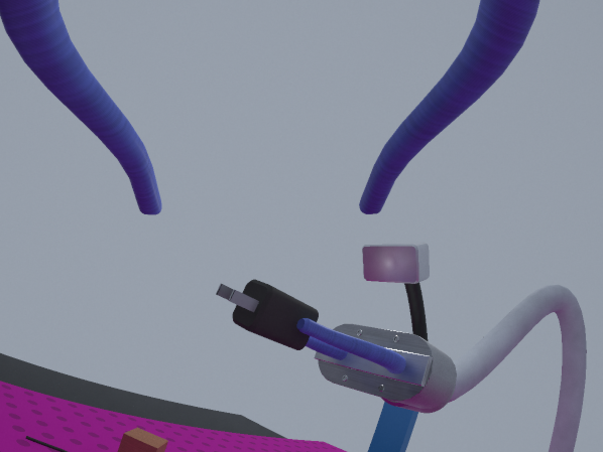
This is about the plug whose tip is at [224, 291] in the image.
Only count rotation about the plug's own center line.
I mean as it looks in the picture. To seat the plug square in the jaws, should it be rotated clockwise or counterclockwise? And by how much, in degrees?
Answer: 9° counterclockwise
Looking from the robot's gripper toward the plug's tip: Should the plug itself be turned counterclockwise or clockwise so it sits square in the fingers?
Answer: clockwise
